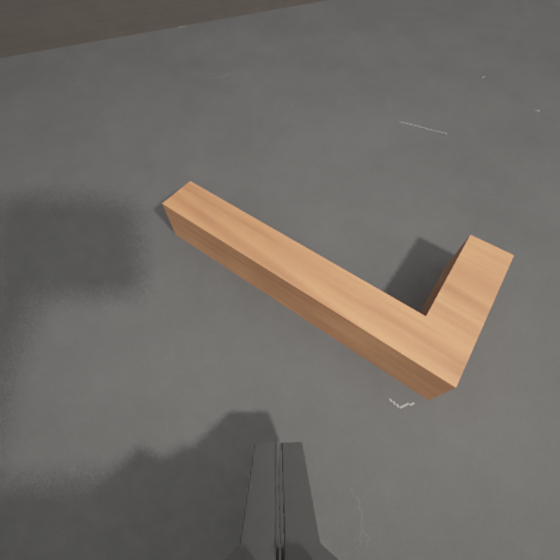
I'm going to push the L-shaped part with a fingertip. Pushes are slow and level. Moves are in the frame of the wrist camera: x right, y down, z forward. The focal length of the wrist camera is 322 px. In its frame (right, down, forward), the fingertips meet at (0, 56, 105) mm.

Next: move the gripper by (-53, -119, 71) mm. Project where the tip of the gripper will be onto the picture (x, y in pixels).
(182, 165)

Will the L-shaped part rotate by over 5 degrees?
Yes

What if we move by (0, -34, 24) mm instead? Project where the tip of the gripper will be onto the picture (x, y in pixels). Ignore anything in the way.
(278, 335)
